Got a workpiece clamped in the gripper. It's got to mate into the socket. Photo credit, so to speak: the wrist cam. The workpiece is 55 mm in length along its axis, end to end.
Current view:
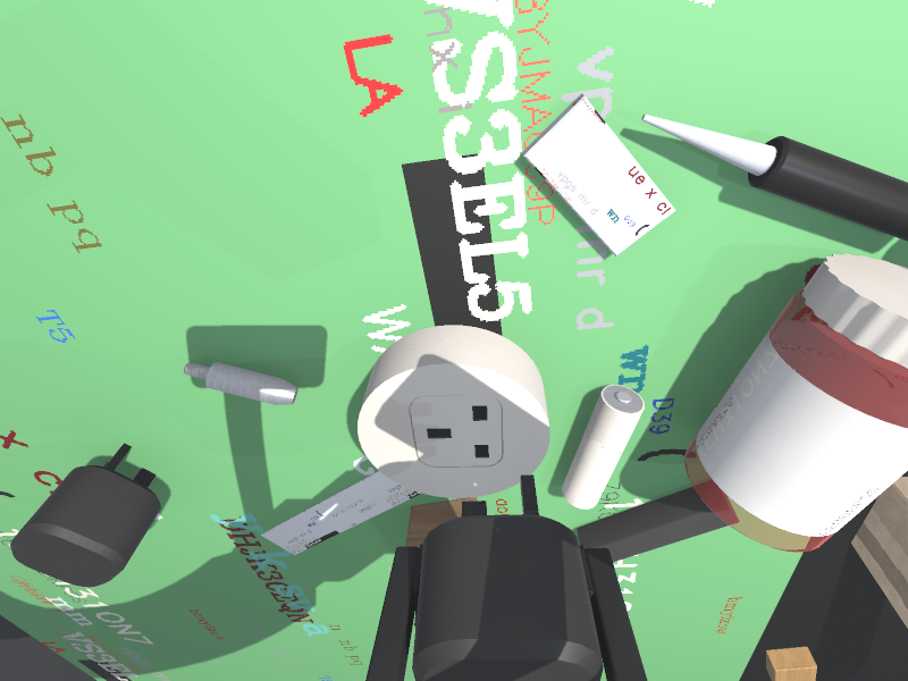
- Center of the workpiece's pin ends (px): (497, 503)
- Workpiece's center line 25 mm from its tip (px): (501, 576)
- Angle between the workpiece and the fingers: 12 degrees
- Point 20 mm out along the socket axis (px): (455, 472)
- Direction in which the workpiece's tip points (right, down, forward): [0.03, -0.58, 0.82]
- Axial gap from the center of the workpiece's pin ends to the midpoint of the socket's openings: 39.5 mm
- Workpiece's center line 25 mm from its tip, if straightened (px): (499, 577)
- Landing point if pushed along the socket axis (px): (495, 417)
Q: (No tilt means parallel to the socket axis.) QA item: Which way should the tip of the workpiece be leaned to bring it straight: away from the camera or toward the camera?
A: The tip should be leaned 2° toward the camera.
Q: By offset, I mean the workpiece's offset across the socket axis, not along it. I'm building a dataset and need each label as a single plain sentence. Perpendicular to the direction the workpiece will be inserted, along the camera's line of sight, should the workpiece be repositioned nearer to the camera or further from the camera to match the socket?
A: It should be repositioned further from the camera.
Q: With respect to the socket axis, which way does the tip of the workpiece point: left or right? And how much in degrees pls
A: Left, 1 degree
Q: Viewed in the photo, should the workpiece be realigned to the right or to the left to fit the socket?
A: Left
